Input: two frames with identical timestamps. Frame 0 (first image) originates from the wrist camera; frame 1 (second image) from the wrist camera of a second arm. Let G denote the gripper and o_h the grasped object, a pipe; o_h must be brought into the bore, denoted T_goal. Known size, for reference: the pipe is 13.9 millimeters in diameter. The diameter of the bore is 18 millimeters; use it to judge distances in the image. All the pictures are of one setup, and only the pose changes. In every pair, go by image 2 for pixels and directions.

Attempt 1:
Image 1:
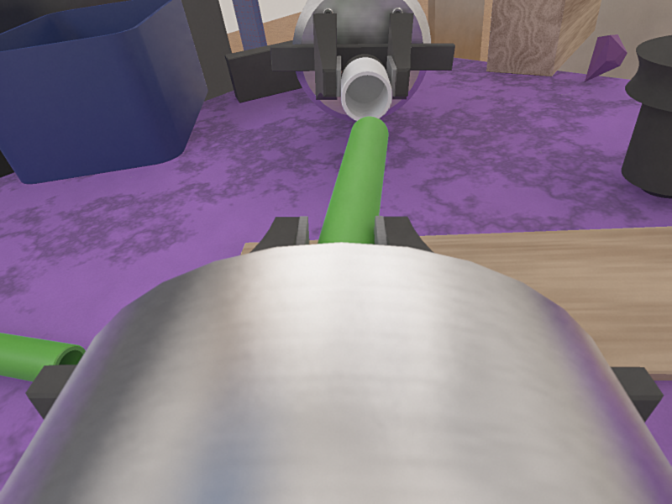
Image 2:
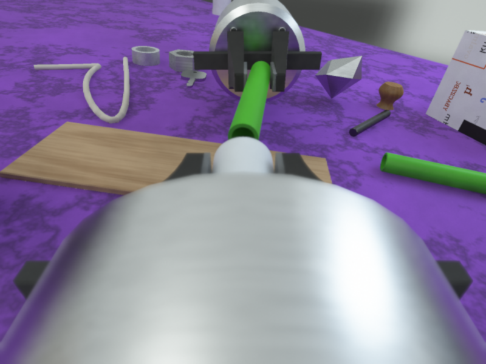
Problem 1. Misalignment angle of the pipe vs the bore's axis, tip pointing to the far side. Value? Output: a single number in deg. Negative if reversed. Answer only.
0

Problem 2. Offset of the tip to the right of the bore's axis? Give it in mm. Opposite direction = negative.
0.1
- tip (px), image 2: (243, 137)
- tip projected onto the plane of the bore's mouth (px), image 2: (243, 173)
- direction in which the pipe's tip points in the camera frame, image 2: [-0.13, 0.59, -0.79]

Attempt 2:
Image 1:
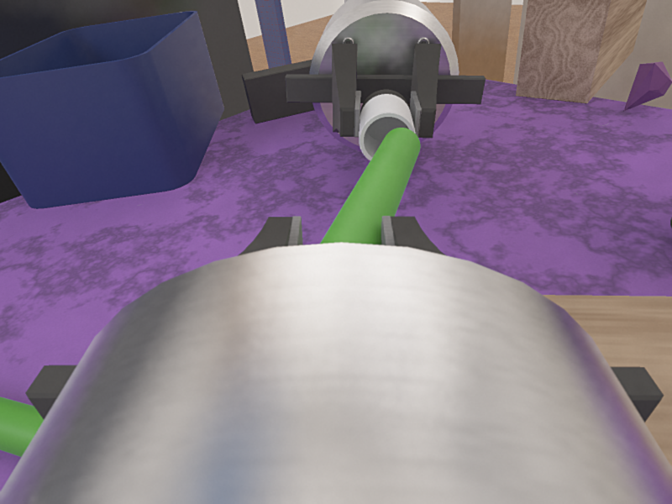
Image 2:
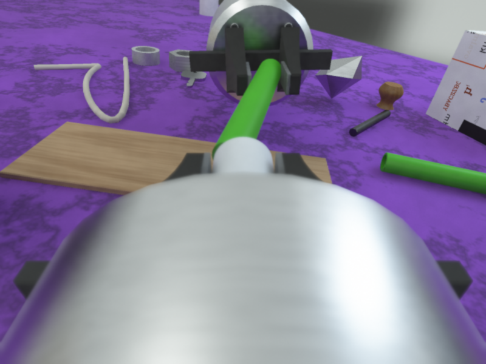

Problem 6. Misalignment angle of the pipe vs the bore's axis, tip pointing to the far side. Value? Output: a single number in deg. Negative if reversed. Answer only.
3

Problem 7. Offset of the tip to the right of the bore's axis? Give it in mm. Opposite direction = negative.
-5.1
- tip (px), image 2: (229, 157)
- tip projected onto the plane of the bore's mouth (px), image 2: (229, 163)
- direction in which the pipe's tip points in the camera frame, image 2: [-0.23, 0.62, -0.75]
